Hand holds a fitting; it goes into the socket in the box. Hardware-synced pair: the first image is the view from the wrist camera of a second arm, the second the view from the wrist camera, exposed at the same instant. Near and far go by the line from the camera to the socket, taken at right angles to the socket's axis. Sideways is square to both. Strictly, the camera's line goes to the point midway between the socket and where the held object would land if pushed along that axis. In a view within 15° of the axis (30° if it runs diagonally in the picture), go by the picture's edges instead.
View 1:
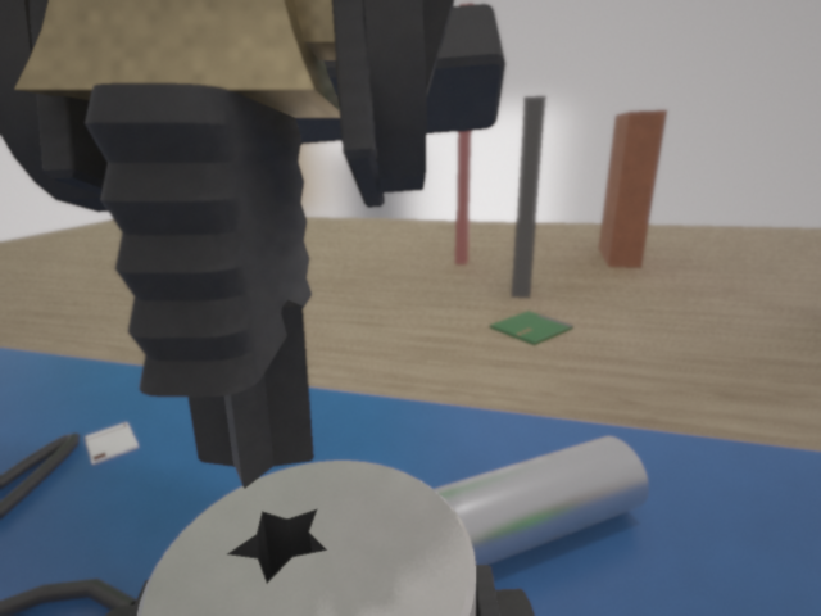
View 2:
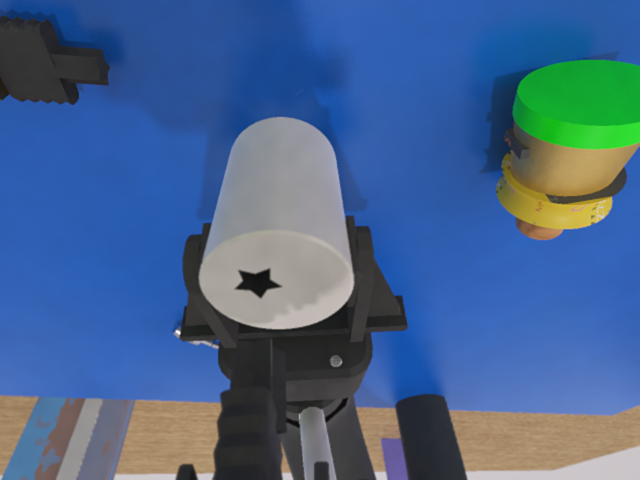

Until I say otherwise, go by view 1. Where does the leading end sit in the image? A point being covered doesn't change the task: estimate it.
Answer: (261, 451)
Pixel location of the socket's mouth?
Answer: (280, 539)
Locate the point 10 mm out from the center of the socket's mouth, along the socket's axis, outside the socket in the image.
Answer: (271, 477)
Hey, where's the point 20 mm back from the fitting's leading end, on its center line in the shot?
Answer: (242, 284)
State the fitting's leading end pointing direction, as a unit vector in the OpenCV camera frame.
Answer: [0.00, 0.95, 0.31]
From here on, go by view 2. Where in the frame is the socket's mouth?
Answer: (257, 283)
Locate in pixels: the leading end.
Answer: (257, 349)
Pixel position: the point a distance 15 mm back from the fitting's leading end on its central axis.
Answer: (255, 415)
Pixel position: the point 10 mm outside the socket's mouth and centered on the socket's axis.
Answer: (254, 314)
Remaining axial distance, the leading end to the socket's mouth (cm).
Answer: 1.7 cm
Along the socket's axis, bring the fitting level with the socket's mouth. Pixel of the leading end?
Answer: (262, 293)
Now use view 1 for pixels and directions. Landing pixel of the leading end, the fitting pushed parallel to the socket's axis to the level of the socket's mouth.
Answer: (278, 566)
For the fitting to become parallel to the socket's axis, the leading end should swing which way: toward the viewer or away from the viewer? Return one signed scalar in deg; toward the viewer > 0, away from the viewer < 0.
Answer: 1.9
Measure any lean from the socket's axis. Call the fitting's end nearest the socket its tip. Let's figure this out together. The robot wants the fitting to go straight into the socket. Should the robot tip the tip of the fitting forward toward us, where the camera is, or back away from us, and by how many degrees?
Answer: Forward toward us, 1.9 degrees.
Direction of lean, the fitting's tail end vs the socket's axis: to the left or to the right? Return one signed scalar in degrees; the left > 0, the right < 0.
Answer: -1.5
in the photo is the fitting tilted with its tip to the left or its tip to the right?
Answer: left
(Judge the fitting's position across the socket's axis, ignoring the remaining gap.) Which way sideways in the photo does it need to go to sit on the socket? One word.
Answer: right
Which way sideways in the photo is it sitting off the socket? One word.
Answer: left
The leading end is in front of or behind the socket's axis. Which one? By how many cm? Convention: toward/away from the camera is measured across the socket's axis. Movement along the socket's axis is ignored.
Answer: in front, 0.5 cm
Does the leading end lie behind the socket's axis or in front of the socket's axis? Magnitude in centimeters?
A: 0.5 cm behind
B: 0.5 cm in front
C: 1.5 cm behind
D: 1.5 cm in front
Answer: B
